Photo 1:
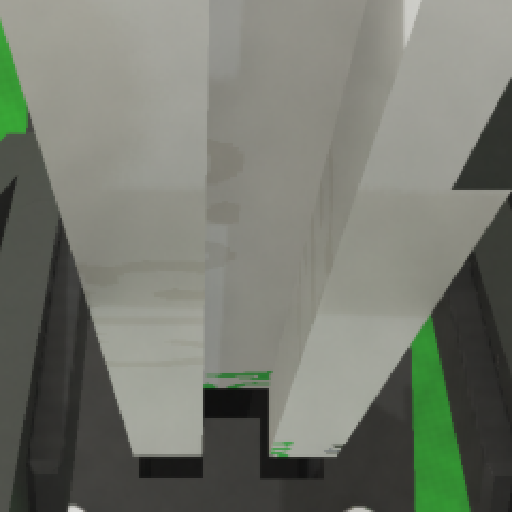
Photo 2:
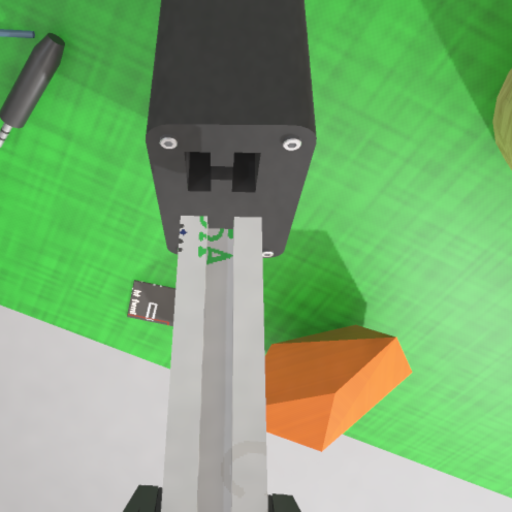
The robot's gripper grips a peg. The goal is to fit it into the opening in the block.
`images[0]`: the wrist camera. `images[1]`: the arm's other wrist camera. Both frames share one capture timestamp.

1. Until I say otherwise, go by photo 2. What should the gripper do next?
It's lined up and straight, so guide it straight in.
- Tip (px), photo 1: (235, 355)
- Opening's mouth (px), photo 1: (231, 386)
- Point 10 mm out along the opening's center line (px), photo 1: (233, 368)
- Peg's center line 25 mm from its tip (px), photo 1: (242, 294)
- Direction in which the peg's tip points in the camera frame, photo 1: [-0.01, 0.25, 0.97]
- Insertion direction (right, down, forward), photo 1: [-0.01, 0.25, 0.97]
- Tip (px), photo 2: (220, 234)
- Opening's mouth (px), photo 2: (221, 173)
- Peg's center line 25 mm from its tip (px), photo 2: (218, 341)
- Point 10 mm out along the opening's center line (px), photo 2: (221, 208)
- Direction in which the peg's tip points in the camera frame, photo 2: [0.06, -0.88, 0.47]
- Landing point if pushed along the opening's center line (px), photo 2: (221, 173)
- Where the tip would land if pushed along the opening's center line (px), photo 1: (231, 387)

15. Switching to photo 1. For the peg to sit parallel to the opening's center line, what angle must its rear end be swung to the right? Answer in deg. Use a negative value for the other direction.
0
